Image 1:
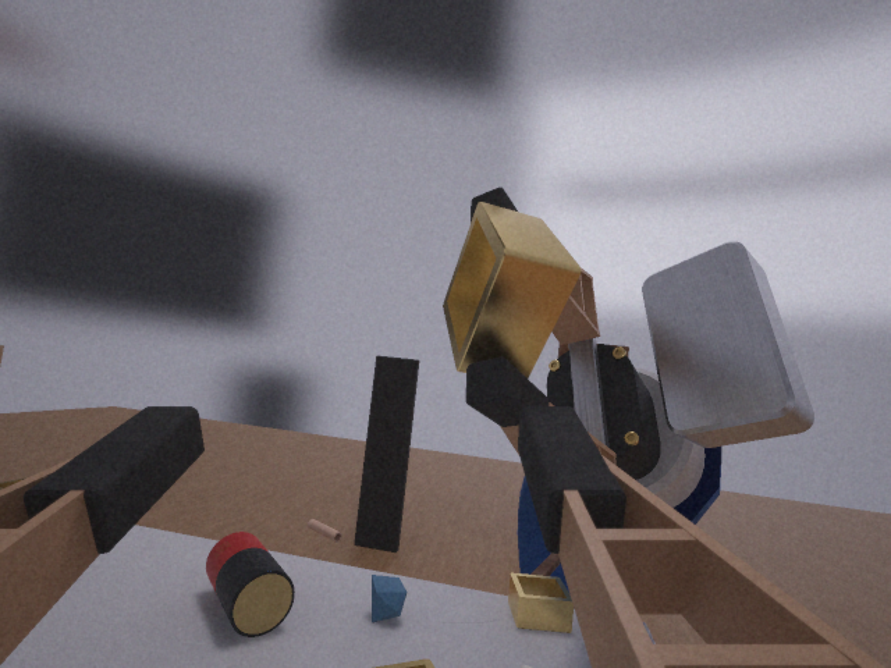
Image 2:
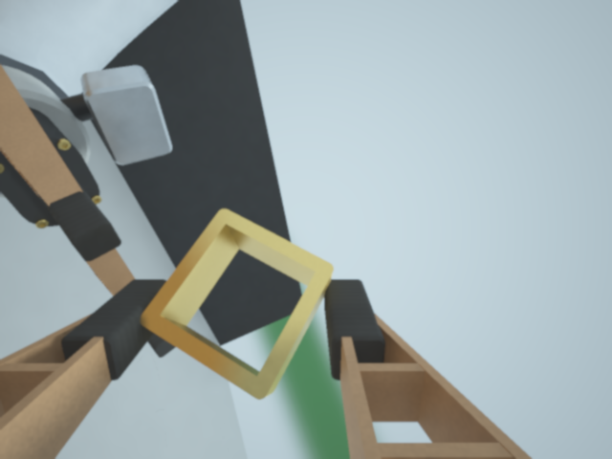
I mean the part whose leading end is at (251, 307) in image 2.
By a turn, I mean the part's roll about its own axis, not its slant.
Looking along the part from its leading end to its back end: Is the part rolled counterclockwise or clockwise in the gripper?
counterclockwise

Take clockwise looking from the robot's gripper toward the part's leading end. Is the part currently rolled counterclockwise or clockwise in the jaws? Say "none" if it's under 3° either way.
clockwise
